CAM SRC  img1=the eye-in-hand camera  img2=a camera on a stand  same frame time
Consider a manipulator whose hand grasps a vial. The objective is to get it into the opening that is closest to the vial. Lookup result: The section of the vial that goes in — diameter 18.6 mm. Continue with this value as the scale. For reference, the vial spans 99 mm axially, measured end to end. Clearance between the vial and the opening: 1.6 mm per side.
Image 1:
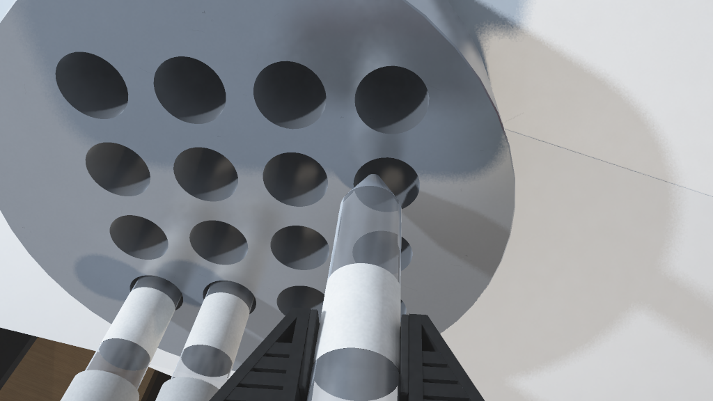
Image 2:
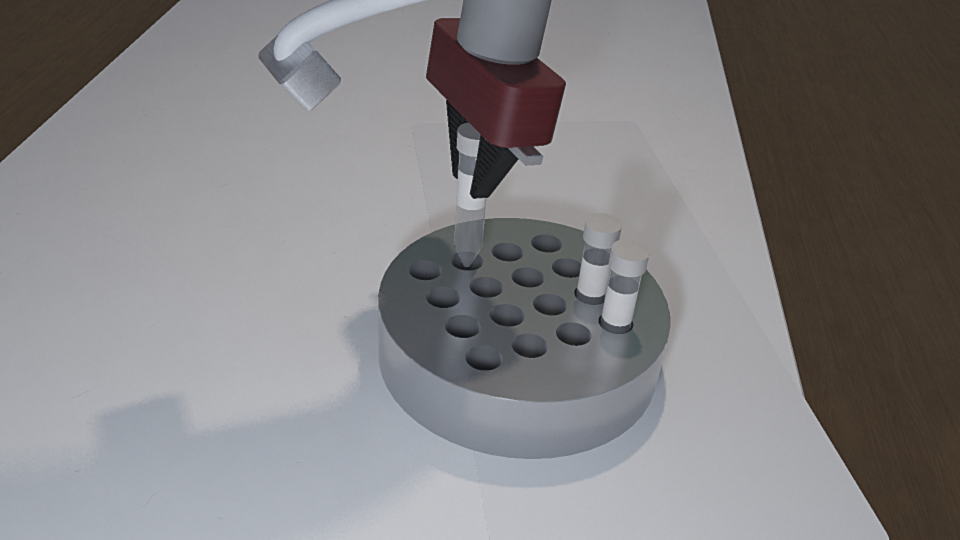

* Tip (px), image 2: (466, 265)
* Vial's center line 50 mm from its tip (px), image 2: (471, 200)
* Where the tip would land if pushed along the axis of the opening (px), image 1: (373, 179)
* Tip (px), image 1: (373, 179)
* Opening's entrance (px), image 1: (386, 185)
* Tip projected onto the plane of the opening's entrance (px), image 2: (466, 265)
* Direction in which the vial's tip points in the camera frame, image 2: [-0.07, 0.80, 0.60]
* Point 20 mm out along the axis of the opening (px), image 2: (468, 236)

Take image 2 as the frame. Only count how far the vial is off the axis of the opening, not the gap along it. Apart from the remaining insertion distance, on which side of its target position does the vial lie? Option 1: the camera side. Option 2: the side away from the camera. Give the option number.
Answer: 1
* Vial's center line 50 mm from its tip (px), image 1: (363, 293)

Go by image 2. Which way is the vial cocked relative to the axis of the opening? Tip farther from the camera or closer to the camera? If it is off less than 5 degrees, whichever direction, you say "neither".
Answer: neither
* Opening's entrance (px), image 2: (467, 260)
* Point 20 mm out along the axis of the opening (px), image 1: (384, 224)

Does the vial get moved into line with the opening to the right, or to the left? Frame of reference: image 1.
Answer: right
